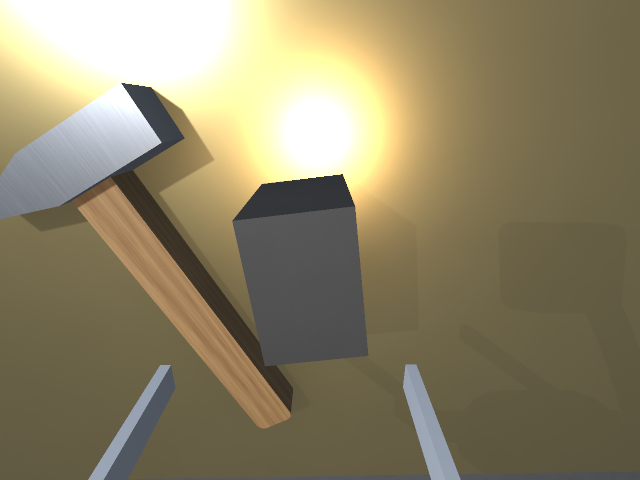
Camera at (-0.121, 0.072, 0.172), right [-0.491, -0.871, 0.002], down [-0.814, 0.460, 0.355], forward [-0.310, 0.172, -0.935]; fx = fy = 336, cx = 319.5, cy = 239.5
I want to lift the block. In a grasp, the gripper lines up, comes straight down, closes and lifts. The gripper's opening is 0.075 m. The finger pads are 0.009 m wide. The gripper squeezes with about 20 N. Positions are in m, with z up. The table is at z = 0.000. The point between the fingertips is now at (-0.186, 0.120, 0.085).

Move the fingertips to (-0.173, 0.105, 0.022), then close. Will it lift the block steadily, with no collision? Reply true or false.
true
